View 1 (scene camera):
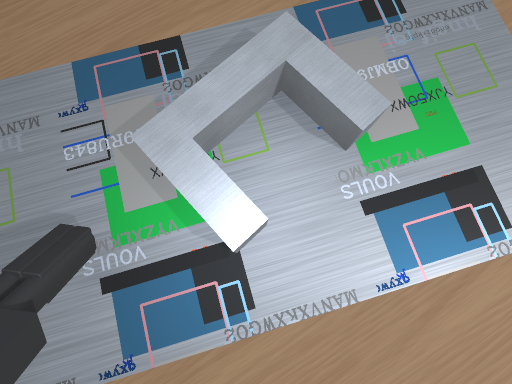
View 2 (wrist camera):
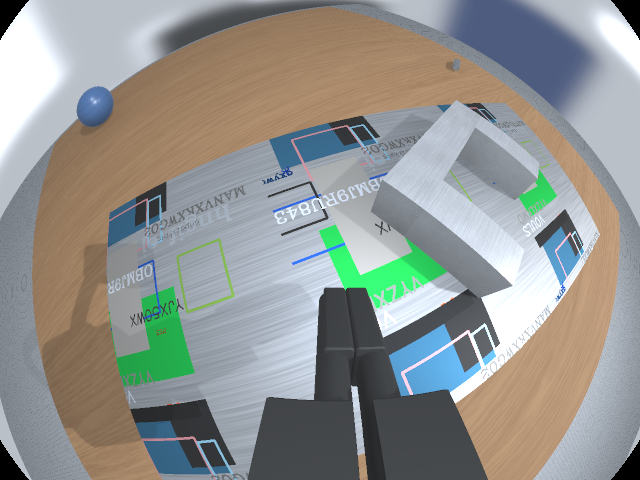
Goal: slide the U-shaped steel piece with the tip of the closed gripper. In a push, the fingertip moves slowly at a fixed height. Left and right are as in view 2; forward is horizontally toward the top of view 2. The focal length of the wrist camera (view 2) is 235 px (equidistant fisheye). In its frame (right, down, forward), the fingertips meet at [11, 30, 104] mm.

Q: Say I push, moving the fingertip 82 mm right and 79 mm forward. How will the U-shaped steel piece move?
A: It slides along with almost no turn.

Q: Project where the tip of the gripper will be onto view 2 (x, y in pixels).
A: [458, 175]
